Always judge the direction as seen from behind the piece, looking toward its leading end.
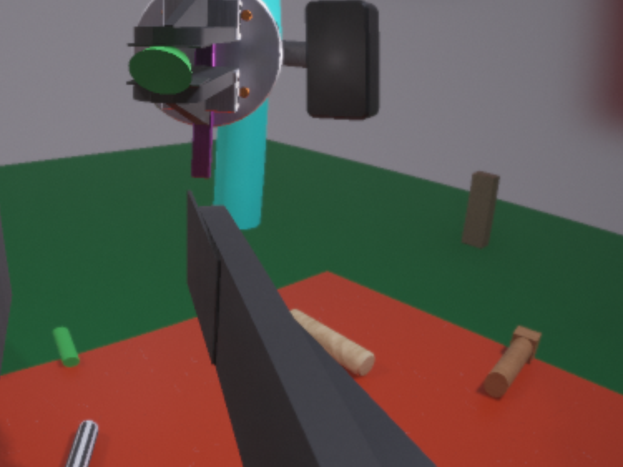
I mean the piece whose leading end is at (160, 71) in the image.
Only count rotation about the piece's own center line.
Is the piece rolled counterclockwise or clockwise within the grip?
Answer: Counterclockwise
